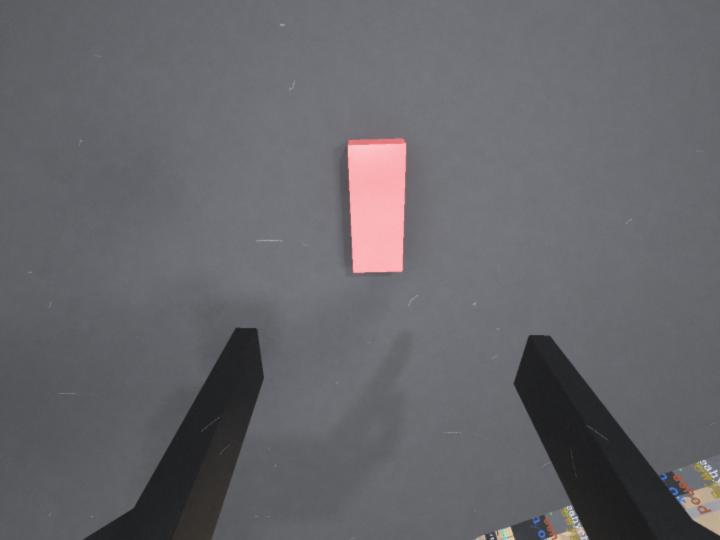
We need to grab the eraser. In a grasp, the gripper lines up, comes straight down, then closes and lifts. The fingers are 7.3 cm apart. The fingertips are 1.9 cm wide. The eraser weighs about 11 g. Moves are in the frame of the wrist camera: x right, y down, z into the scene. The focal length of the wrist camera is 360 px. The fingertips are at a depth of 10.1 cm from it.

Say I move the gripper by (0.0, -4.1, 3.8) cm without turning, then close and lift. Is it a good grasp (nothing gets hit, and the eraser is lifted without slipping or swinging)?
No

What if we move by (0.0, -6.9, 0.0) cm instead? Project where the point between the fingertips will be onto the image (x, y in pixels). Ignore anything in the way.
(391, 110)

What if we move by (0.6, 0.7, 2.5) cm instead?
(401, 359)

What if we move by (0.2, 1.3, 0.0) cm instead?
(399, 405)

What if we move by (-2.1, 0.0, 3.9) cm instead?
(329, 333)
